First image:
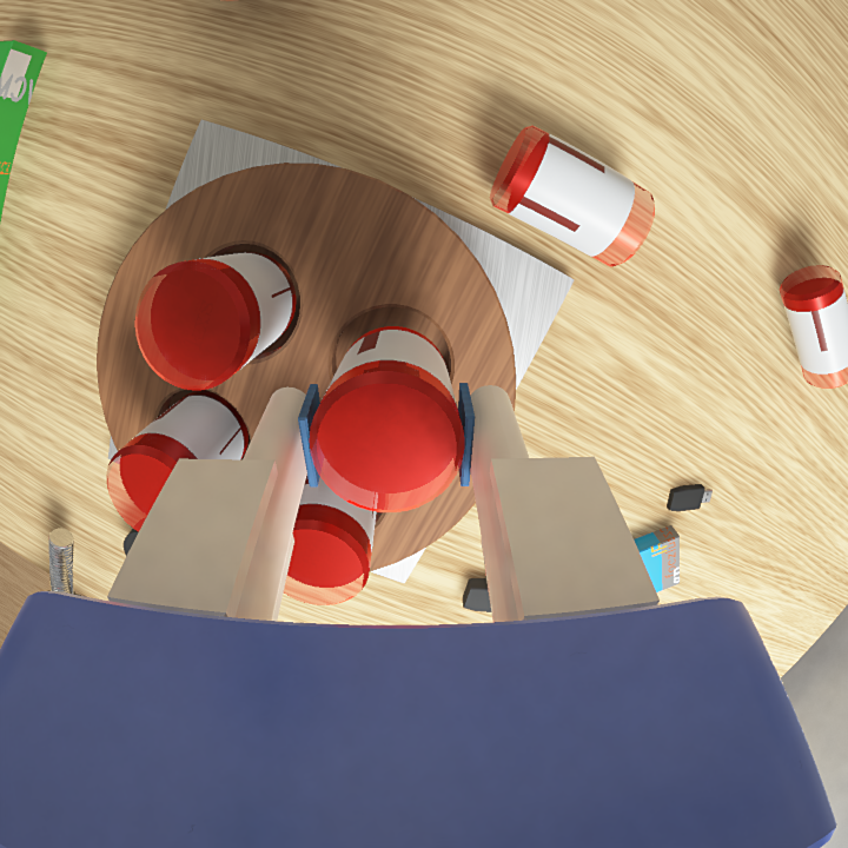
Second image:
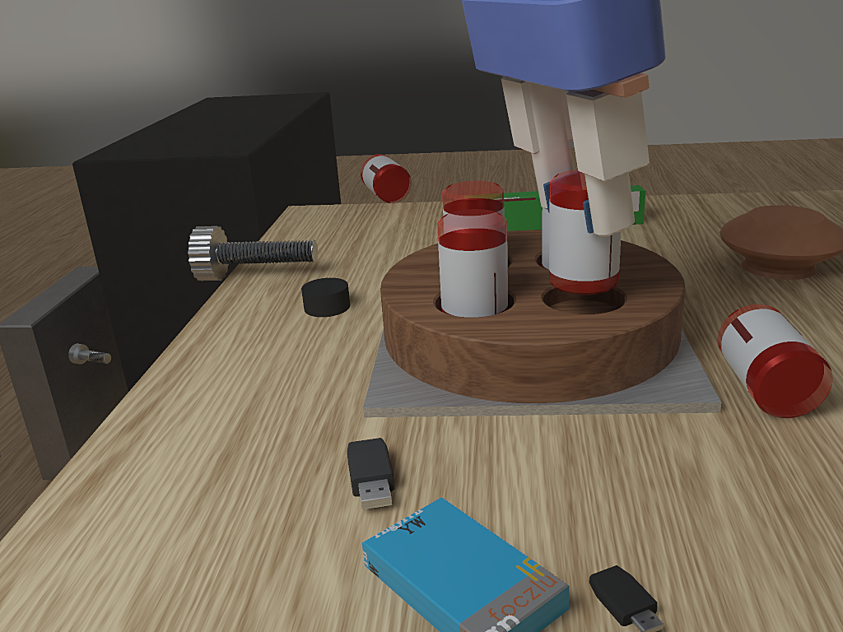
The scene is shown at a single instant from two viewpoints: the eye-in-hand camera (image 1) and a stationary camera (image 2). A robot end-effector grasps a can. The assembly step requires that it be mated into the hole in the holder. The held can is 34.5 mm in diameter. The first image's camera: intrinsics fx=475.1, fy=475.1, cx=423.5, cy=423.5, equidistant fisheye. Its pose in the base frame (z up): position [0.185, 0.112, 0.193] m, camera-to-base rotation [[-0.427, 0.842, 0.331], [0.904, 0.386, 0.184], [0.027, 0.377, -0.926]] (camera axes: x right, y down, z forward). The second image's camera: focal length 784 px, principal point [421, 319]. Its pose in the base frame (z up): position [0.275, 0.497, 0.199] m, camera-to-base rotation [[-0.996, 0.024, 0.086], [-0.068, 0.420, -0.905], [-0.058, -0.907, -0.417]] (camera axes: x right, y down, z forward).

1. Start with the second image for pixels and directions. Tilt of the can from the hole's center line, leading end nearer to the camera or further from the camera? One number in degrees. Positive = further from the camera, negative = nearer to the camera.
0
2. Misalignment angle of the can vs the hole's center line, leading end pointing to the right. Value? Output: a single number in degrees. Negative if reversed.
0
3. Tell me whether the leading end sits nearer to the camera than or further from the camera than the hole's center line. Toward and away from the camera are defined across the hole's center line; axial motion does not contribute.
nearer
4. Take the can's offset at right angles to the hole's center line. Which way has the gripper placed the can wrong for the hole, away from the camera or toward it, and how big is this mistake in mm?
Toward the camera, 1.6 mm.
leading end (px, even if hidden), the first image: [393, 377]
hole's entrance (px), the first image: [391, 367]
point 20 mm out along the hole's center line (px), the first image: [388, 384]
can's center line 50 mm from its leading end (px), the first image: [387, 441]
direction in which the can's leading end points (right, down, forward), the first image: [-0.03, -0.38, 0.92]
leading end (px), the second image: [583, 283]
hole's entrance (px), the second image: [583, 296]
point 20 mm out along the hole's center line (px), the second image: [584, 260]
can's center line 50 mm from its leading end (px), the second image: [586, 186]
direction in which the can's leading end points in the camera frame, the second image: [0.06, 0.91, 0.42]
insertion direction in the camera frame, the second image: [0.06, 0.91, 0.42]
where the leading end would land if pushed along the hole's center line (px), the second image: [582, 298]
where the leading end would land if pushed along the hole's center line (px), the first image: [394, 370]
